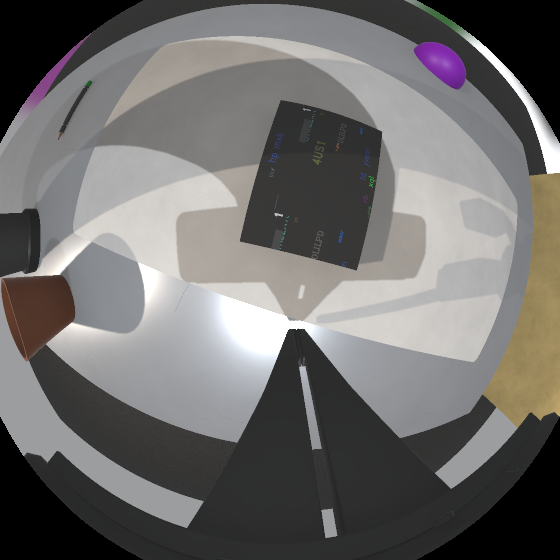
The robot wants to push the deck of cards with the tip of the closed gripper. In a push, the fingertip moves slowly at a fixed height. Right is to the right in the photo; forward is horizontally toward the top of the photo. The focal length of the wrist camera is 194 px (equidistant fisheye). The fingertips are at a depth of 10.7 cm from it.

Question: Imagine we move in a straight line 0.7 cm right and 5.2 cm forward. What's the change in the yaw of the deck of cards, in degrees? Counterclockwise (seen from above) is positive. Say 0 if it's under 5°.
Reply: 0

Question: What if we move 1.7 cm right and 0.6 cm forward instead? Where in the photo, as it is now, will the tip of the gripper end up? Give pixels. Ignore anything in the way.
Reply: (326, 322)

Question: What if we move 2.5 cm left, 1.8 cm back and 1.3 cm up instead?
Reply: (250, 372)
